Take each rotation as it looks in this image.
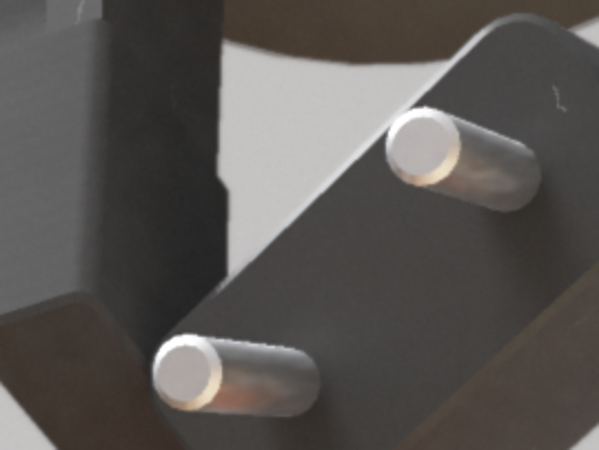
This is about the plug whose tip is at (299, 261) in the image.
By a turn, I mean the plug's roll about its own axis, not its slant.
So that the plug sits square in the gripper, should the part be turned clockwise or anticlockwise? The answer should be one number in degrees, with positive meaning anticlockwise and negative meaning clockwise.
-26

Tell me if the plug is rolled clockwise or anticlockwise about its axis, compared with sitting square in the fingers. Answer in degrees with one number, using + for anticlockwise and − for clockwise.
+26
